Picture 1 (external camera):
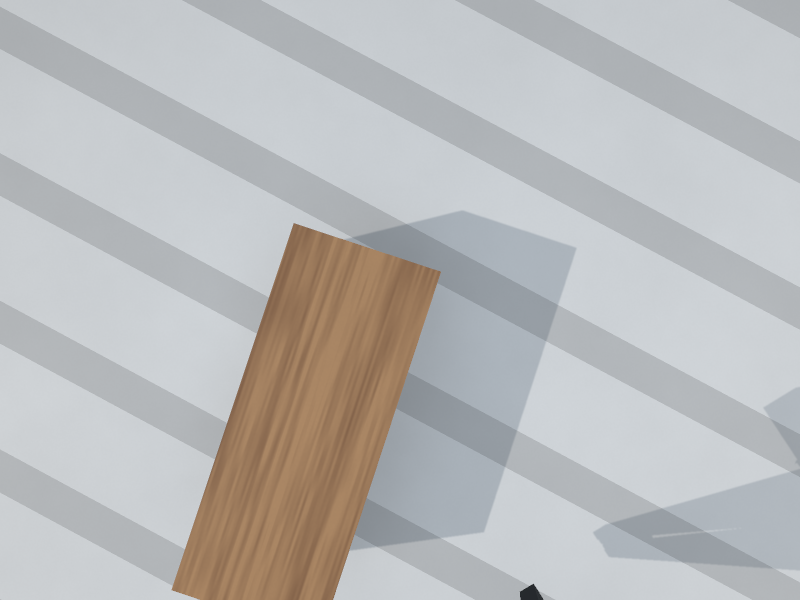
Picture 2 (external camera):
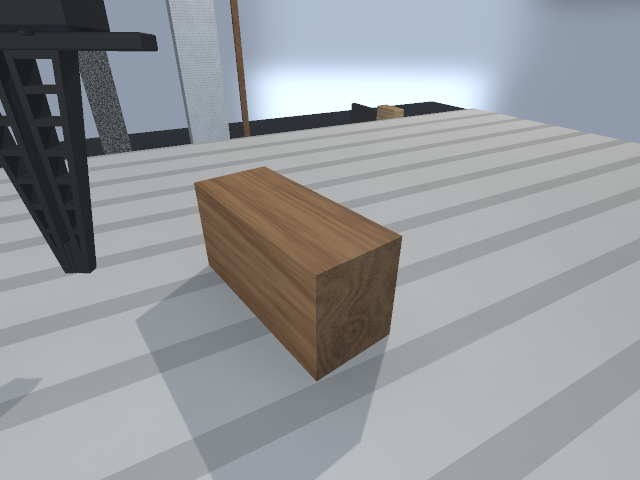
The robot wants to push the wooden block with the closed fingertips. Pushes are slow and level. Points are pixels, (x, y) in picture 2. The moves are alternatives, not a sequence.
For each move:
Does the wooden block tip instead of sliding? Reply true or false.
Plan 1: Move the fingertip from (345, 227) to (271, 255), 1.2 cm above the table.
false
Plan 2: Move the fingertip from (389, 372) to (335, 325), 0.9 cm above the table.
false
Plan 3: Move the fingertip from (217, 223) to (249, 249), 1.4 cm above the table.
false
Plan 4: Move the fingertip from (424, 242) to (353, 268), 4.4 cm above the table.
false
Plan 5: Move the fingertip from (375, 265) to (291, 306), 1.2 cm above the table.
false
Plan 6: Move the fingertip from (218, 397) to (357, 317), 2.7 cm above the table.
false
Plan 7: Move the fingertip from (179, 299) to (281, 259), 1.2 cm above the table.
false
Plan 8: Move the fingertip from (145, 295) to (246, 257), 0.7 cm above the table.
false
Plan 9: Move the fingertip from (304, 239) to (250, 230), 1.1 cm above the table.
false
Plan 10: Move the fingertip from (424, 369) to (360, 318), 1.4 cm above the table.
false
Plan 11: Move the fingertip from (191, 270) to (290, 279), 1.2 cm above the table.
false
